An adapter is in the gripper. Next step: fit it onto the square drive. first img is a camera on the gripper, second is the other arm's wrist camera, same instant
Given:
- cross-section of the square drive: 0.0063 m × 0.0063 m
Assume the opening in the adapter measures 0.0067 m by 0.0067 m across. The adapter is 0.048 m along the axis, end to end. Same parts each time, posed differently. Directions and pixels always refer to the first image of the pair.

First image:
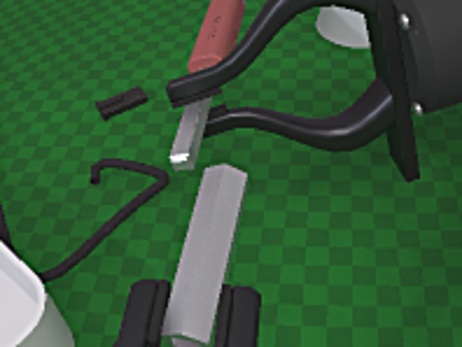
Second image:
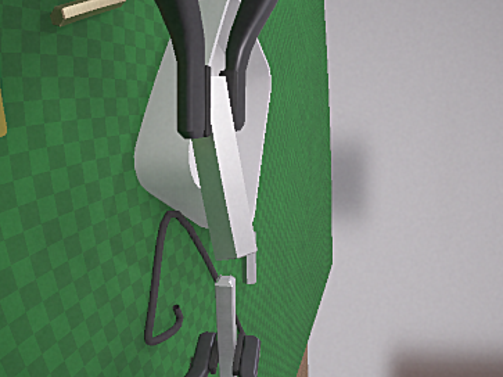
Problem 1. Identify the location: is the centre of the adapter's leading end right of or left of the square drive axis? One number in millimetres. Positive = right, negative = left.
+13.6
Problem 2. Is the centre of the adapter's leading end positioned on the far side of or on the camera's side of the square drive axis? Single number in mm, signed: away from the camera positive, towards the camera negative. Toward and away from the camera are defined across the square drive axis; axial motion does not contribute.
-15.1
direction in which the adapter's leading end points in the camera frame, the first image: [0.16, -0.78, 0.60]

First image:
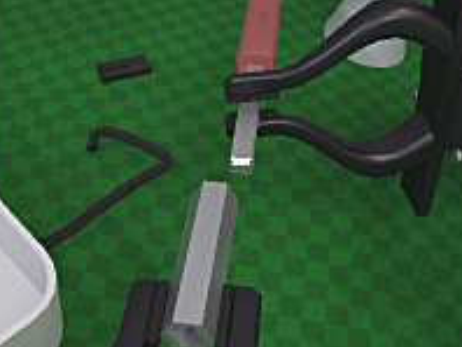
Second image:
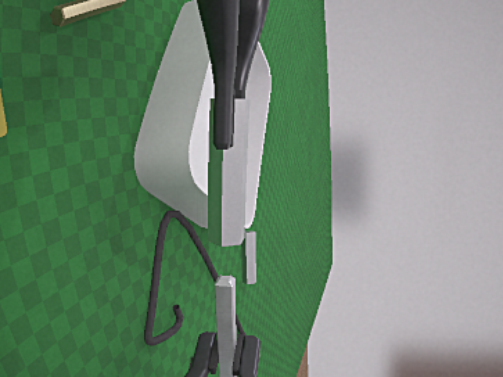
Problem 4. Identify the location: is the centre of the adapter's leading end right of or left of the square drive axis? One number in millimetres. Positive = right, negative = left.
-5.9
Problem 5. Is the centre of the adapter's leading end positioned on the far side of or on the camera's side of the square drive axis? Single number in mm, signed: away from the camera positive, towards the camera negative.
+1.3
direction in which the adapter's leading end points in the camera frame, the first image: [0.07, -0.61, 0.79]

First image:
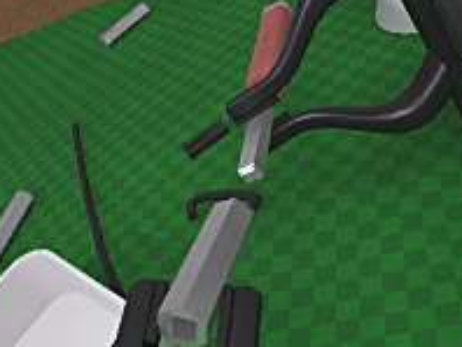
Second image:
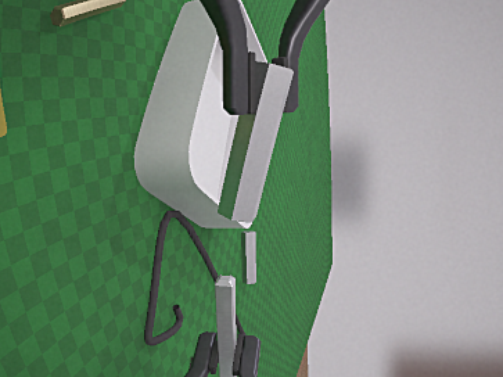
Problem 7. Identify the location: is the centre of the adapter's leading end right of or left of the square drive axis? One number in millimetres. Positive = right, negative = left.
-2.7
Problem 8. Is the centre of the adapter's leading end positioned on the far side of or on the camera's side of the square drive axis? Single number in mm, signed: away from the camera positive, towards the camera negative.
-3.0
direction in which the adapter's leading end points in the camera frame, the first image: [0.19, -0.43, 0.88]
